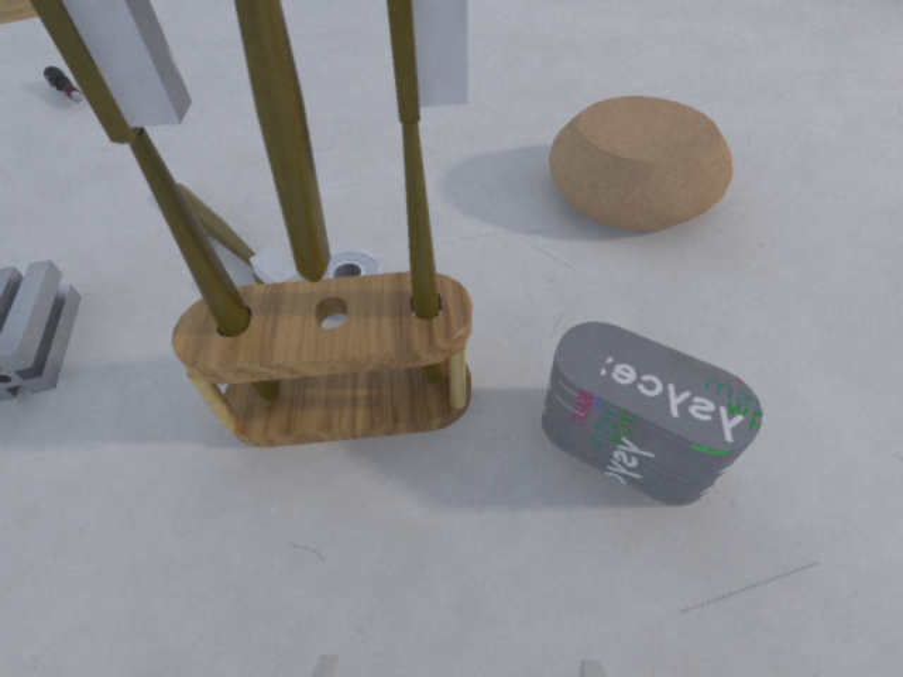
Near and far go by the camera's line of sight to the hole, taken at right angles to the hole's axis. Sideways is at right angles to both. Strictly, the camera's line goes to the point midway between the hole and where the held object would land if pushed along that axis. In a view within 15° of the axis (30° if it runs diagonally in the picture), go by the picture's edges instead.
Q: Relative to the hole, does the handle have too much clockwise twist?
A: Yes.
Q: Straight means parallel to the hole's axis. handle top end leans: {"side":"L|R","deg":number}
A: {"side":"R","deg":4}
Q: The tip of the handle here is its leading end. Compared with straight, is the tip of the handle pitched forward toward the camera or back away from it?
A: The tip is pitched back away from the camera.
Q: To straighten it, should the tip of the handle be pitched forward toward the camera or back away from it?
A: The tip should be pitched forward toward the camera.
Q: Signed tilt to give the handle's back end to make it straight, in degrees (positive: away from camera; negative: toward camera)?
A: +4°
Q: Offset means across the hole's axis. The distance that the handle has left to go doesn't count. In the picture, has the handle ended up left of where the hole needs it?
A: Yes
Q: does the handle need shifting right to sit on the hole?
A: yes
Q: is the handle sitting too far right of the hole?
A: no
